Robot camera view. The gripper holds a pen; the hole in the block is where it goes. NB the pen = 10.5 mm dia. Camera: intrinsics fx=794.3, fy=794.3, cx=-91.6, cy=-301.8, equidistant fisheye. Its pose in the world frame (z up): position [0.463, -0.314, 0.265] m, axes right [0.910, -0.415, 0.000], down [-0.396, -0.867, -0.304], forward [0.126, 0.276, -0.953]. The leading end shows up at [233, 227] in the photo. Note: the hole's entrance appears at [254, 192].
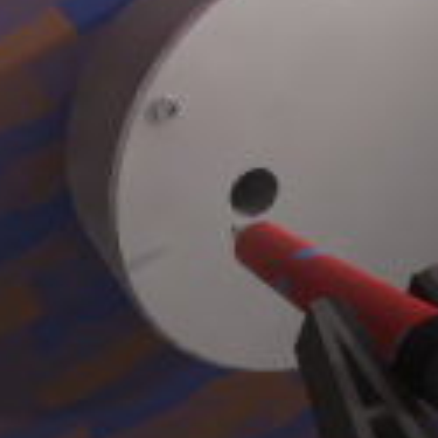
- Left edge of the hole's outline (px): [230, 197]
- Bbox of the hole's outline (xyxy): [230, 168, 278, 217]
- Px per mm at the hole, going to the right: 3.8
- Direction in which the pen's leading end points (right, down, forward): [0.11, 0.43, 0.89]
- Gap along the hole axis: 10.5 mm
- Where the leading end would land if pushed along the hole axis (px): [216, 214]
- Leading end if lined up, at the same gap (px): [272, 204]
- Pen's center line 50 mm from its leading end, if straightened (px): [338, 309]
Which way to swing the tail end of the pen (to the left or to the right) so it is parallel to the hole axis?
Right
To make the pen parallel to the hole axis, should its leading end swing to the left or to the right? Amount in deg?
Left, 6°
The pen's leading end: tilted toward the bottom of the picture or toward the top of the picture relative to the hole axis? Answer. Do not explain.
Down
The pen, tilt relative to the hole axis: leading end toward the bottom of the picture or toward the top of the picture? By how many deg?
Down, 8°
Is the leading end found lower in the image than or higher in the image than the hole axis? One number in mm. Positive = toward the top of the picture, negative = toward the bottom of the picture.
-4.1
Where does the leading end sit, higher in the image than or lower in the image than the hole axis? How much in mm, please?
Lower, 4.1 mm
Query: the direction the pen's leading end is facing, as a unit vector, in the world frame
[0.04, -0.18, -0.98]
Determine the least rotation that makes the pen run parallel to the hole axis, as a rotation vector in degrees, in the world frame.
[10, 2, 0]
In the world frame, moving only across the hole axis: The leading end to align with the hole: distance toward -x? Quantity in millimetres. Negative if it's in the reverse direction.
-10.5
